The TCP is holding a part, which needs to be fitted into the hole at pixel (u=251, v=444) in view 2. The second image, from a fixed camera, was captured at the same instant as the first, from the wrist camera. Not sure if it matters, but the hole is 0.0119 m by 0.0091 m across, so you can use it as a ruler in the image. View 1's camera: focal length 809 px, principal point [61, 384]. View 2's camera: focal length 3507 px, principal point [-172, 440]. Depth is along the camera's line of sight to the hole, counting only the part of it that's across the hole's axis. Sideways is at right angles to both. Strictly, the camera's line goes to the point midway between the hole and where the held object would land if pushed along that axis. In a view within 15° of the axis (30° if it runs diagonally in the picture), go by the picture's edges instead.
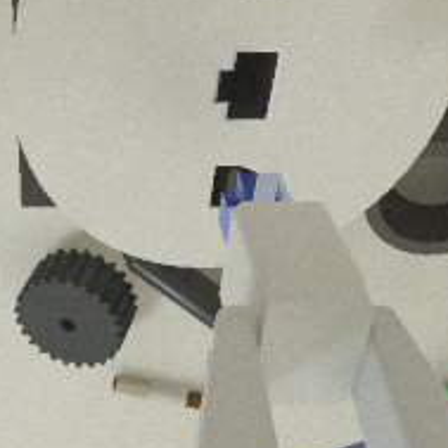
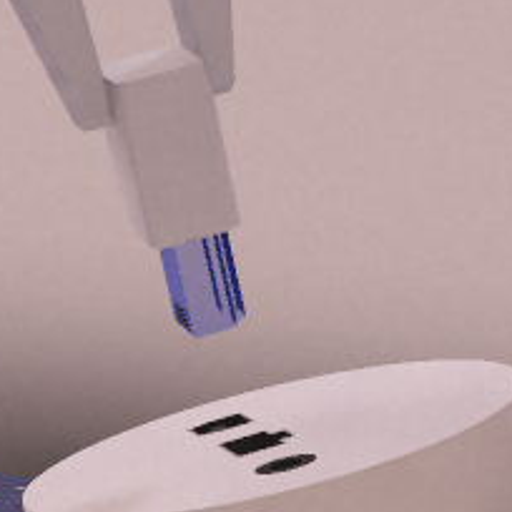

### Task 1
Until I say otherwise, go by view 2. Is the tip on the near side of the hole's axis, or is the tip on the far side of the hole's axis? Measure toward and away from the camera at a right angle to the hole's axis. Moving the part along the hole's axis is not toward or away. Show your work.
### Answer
View 2: tip at [206, 324], hole at [251, 444]
View 1: tip at [253, 205], hole at [251, 86]
Let g be the gap along the axis, d the offset away from view 2's camera, and s the offset to the right in view 2
s ≈ -2.1 mm
In view 2 it looks 18.7 mm out along the axis: 0.98 g + 0.2 d = 18.7
In view 1 it looks -5.6 mm across the axis (right is positive): -0.61 d - 0.79 s = -5.6
Solving: g = 16.7 mm, d = 11.9 mm
Final answer: Far side

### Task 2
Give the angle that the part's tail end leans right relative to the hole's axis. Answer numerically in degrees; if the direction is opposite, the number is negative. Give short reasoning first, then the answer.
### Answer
Tip at [206, 324]
30 mm back along its center line: [162, 130]
If it were straight, that would be at [156, 127]
The difference has a component of 4.8 px right
At about 6.92 px/mm, that's 4.8 / 6.92 = 0.7 mm
Its tail end leans asin(0.7 / 30) = 1° that way, so its tip points left
Final answer: 1

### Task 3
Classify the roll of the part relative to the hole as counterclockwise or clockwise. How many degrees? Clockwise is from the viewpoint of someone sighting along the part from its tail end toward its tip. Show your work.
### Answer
Across its tip, its midline runs from [178, 332] to [235, 316]
Matched to the hole, that would run from [178, 332] to [235, 316]
So it's rolled about 0°
Final answer: 0°

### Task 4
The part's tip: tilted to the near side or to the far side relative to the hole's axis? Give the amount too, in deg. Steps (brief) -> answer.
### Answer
If it were straight, the part would be seen about 80° from end-on
It's seen about 74° from end-on
Its tail end leans 80 - 74 = 6° to the near side, so its tip points to the far side
Final answer: 6° to the far side

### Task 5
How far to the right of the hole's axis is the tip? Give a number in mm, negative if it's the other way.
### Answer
-2.1

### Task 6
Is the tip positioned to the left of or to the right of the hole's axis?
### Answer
Left
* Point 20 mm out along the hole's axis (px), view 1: [273, 150]
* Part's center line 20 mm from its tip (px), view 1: [278, 270]
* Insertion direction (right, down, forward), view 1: [0.00, -0.73, 0.69]
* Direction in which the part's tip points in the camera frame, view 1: [0.00, -0.65, 0.76]
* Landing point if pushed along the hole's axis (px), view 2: [233, 431]
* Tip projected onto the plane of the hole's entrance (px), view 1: [238, 151]

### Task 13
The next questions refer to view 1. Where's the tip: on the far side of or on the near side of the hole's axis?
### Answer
Far side
